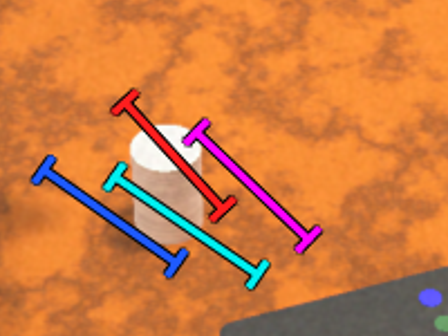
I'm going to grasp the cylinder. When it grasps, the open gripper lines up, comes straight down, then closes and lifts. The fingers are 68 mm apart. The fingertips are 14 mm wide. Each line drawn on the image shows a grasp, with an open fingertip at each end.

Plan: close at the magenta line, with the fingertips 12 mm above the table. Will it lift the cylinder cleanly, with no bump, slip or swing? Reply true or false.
false
